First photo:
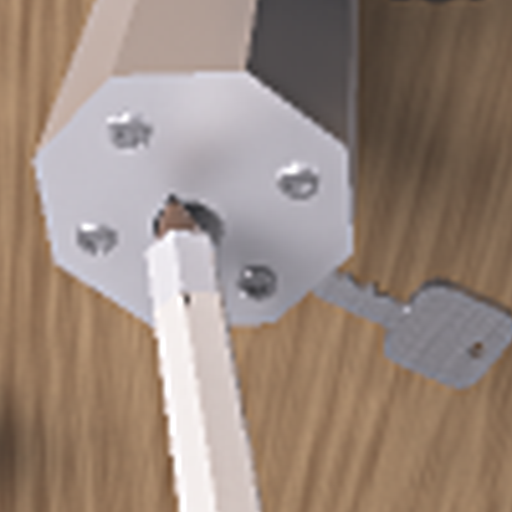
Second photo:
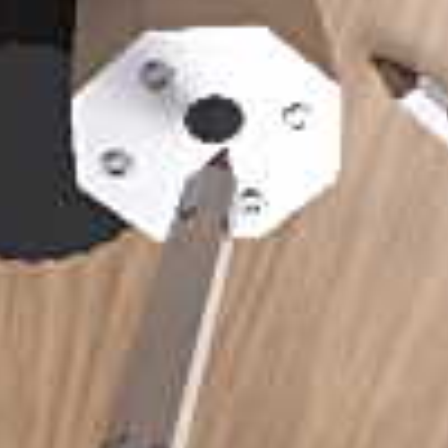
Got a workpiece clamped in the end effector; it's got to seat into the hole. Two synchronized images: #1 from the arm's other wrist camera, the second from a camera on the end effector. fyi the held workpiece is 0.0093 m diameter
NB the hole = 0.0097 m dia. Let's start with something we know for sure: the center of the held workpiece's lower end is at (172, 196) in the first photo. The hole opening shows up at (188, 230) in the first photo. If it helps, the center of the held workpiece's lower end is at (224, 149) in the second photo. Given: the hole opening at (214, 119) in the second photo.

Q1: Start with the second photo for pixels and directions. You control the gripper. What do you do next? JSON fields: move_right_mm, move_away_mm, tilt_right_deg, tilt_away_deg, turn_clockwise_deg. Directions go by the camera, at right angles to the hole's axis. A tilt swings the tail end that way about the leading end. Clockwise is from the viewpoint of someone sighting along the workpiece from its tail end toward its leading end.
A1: {"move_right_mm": -1.0, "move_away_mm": -6.0, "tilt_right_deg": 12, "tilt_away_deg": 8, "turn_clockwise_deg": 0}
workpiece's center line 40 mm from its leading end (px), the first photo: (210, 433)
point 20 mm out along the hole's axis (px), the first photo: (169, 328)
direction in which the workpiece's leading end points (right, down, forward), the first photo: [-0.20, -0.57, 0.79]
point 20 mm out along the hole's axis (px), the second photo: (224, 207)
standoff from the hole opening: 0 mm
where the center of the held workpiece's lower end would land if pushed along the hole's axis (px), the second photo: (224, 148)
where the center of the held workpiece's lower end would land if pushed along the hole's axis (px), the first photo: (172, 195)
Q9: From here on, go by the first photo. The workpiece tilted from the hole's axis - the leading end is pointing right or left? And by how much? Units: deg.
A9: left, 14 deg
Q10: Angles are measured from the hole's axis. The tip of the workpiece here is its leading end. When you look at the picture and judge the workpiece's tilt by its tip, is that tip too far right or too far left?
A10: The tip is too far left.
